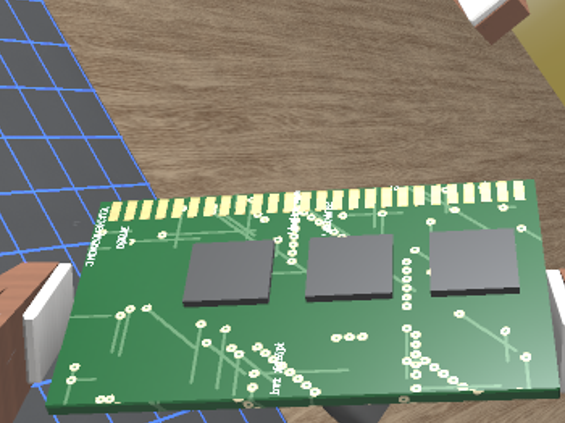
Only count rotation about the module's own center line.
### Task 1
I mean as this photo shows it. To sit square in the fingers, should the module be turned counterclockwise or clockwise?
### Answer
clockwise
